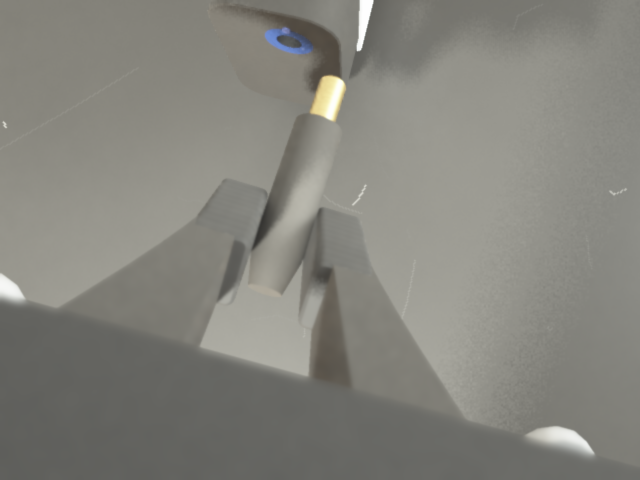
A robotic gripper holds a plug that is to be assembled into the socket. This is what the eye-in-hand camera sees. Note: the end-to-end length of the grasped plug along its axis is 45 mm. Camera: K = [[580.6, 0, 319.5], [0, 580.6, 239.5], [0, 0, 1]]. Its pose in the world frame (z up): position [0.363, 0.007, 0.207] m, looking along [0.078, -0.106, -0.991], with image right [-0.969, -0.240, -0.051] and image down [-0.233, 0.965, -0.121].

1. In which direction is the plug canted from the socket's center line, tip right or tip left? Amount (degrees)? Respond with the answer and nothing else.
Right, 4 degrees
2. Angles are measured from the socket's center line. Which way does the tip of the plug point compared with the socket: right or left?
Right
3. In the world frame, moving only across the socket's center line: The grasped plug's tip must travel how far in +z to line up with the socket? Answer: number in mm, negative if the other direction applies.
-19.0
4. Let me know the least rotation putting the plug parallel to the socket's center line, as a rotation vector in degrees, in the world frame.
[-13, 0, 2]
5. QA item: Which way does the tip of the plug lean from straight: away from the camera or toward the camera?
The tip leans 12° away from the camera.
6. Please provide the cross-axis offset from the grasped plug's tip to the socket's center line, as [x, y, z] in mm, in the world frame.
[15.1, 0.0, -19.0]
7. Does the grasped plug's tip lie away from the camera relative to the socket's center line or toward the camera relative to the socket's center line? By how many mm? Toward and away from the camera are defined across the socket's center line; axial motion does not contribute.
Toward, 21.3 mm
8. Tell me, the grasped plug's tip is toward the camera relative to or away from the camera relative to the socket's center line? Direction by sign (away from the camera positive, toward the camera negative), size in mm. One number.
-21.3
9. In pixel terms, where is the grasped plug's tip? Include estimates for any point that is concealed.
(333, 81)
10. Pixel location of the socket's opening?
(289, 41)
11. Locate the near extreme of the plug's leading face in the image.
(335, 76)
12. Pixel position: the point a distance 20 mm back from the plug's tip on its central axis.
(305, 167)
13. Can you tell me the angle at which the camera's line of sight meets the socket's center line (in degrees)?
66 degrees
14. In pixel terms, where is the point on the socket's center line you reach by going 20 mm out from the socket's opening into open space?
(268, 120)
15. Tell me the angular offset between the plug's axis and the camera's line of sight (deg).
57 degrees
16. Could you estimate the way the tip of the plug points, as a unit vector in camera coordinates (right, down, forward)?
[0.28, -0.91, 0.32]
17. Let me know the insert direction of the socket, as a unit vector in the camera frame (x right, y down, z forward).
[0.24, -0.96, 0.11]
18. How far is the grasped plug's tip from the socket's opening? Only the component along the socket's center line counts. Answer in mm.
14.7 mm
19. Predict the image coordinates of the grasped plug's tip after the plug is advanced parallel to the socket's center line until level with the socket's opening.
(350, 14)
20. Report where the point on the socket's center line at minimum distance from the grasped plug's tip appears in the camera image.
(273, 99)
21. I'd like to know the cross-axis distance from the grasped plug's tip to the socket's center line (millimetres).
24.3 mm
